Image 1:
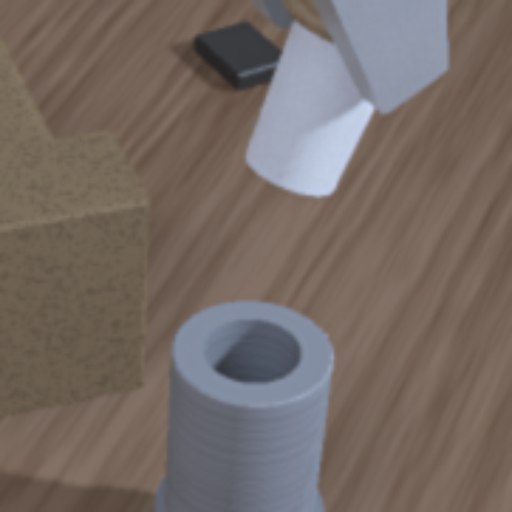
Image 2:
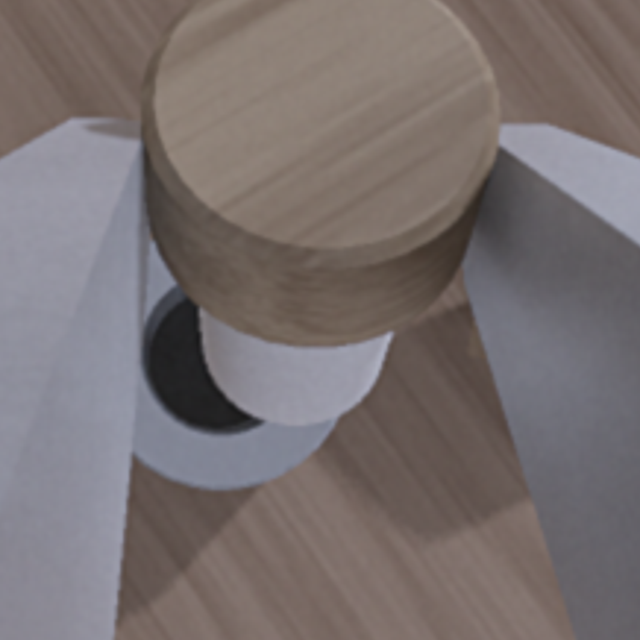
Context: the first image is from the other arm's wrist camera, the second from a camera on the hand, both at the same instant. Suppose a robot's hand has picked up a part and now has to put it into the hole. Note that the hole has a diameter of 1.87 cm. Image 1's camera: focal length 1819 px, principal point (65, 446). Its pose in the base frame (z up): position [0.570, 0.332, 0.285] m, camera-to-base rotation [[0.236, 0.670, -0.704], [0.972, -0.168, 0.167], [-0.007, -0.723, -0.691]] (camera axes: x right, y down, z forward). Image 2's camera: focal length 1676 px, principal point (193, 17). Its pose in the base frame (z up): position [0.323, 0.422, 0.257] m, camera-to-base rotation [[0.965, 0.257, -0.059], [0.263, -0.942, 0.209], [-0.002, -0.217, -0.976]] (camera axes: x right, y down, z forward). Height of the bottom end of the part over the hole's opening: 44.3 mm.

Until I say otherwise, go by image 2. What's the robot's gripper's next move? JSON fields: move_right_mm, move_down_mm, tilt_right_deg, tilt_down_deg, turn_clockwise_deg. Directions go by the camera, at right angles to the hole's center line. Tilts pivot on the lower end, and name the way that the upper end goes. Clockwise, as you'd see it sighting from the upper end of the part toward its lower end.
{"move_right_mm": -5.9, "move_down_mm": 0.4, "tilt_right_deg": 0, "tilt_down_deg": 21, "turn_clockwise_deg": 0}
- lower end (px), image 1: (289, 171)
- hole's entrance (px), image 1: (252, 350)
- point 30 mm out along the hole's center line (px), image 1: (263, 222)
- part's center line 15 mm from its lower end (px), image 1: (323, 92)
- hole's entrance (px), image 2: (220, 352)
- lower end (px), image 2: (293, 337)
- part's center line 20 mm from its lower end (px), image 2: (304, 237)
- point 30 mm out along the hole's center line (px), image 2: (224, 346)
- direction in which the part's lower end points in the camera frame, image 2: [0.00, 0.55, 0.83]
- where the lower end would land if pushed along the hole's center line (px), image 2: (271, 349)
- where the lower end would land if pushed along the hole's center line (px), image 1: (271, 368)
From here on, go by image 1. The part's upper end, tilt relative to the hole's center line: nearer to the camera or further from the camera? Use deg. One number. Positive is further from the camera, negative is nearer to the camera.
13
